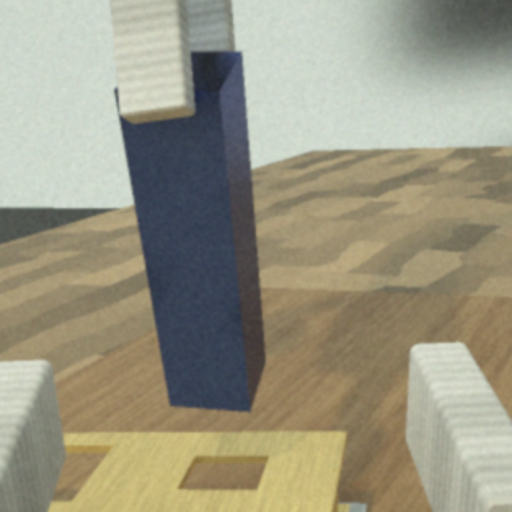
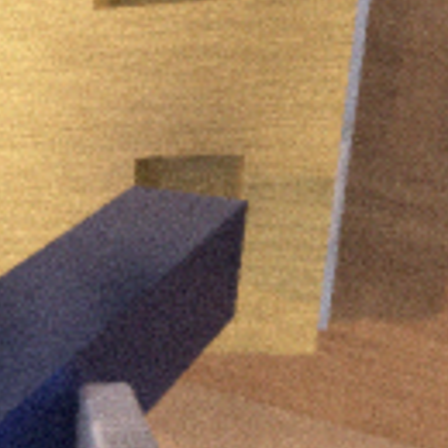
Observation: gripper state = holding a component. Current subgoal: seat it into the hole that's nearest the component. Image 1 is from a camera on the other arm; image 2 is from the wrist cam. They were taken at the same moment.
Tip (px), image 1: [219, 383]
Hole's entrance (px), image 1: [224, 472]
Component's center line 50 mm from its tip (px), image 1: [198, 216]
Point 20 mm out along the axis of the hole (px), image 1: [218, 406]
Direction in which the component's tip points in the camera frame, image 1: [0.06, 0.73, 0.68]
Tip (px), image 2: [184, 251]
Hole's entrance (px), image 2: [186, 211]
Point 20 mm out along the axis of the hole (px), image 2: [179, 239]
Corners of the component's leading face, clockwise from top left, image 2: [133, 185], [248, 200], [234, 316], [129, 295]
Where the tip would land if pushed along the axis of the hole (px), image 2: [193, 213]
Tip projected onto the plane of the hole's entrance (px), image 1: [227, 469]

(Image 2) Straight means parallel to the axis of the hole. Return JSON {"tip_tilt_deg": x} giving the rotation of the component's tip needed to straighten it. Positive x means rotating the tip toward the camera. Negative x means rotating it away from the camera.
{"tip_tilt_deg": -7.5}

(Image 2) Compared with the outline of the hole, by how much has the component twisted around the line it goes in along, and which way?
Clockwise, 3.1°.

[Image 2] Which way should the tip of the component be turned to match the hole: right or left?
Left

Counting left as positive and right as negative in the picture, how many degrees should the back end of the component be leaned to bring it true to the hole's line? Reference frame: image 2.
-17.6°

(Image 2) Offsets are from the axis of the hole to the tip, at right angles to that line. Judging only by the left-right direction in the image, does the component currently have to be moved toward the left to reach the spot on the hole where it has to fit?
Yes

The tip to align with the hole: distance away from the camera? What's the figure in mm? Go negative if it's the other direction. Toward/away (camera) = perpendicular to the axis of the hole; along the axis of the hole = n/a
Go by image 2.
-0.2

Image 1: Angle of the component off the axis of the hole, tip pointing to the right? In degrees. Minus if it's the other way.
1.2
